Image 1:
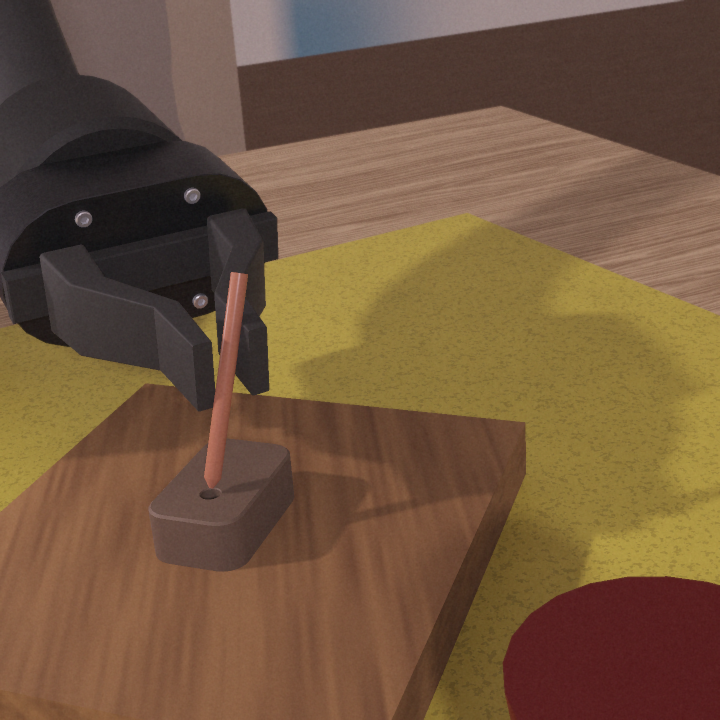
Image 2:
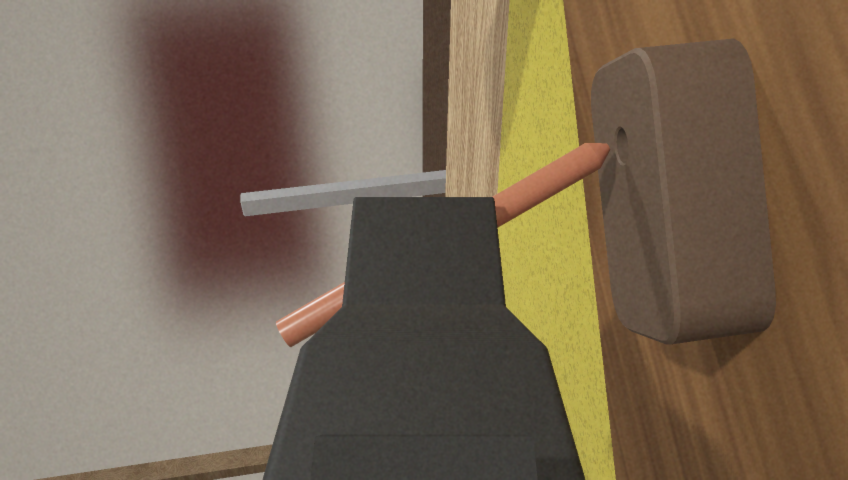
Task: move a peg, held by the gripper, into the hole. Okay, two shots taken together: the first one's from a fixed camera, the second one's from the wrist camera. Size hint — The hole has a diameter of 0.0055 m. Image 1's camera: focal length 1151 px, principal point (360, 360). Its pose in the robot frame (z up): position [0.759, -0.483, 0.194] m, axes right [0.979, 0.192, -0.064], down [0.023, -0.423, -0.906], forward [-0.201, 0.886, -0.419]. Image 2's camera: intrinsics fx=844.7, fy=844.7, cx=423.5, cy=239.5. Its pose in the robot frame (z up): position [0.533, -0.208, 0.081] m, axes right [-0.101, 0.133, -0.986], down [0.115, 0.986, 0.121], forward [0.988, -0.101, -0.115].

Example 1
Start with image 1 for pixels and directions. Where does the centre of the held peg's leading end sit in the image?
(211, 487)
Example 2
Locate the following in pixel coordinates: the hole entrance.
(210, 493)
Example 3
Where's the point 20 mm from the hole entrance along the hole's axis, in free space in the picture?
(201, 428)
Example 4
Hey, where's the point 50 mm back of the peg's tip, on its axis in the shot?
(235, 303)
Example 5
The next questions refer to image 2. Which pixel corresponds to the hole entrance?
(621, 146)
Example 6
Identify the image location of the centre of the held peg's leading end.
(608, 146)
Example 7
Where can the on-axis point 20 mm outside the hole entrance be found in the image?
(495, 160)
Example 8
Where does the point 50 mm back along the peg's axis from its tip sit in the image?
(328, 308)
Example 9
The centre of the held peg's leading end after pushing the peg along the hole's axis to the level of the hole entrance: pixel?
(619, 145)
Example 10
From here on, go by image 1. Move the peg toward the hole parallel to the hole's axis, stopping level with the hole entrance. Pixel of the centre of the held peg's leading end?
(212, 493)
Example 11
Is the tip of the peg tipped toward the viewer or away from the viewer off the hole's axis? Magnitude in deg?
toward, 18°
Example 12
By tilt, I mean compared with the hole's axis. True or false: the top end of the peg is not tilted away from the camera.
False
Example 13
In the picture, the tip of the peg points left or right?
left
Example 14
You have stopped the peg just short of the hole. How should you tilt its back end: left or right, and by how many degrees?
Left, 15°
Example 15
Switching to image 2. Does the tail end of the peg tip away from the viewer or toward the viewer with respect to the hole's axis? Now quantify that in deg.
away, 3°
